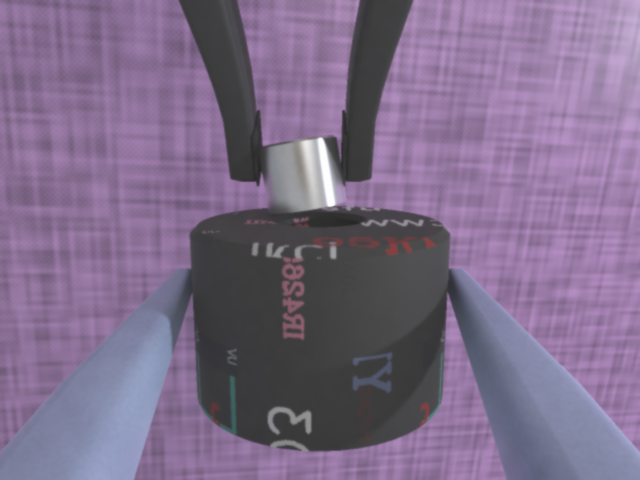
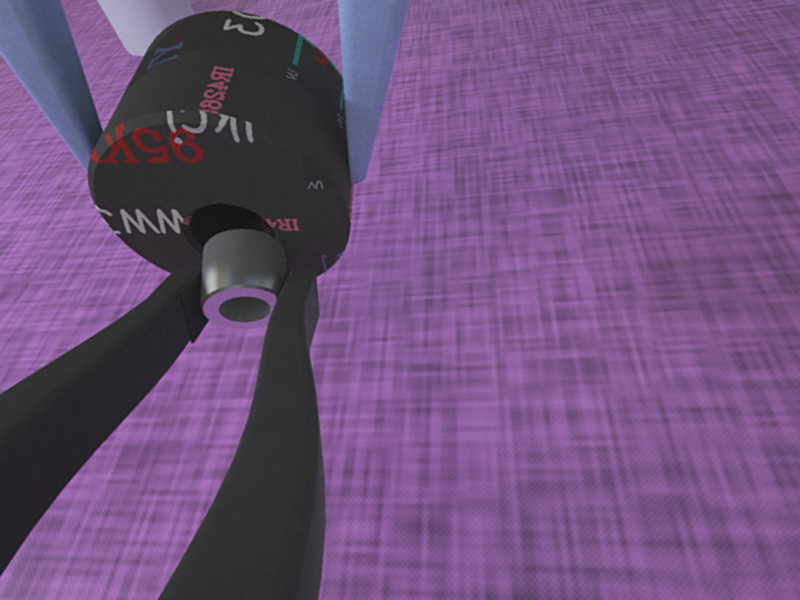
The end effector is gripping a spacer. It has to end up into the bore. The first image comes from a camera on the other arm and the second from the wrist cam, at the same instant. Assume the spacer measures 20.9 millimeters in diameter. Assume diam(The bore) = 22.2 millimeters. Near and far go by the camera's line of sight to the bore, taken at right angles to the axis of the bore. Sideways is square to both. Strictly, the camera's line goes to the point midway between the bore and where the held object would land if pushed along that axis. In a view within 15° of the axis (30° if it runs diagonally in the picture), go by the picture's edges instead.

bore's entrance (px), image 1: [318, 218]
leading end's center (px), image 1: [307, 206]
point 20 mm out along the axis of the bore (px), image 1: [318, 140]
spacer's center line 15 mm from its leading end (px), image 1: [298, 150]
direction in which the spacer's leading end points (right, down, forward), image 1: [0.16, 0.98, 0.14]
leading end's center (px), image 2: [245, 254]
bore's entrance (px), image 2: [232, 237]
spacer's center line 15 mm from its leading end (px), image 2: [245, 301]
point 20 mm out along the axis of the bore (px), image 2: [216, 299]
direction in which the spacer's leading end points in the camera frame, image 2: [-0.16, -0.84, 0.51]
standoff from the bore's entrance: 2.6 mm
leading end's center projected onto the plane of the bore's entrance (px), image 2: [246, 247]
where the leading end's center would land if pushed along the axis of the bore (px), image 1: [307, 216]
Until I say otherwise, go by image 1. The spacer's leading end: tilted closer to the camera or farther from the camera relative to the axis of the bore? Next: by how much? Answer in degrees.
closer, 3°
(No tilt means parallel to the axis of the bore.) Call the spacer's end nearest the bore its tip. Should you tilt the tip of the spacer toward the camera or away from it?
away
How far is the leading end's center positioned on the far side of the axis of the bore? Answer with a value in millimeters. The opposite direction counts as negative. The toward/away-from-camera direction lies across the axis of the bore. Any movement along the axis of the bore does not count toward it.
3.8
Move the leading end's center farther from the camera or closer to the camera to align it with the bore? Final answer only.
closer
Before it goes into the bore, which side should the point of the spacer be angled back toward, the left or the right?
It should be angled back toward the left.
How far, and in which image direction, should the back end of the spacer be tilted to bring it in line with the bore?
9° to the right
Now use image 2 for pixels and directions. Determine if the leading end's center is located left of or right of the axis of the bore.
right
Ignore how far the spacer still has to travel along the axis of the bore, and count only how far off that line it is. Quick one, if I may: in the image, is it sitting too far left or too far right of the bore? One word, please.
right
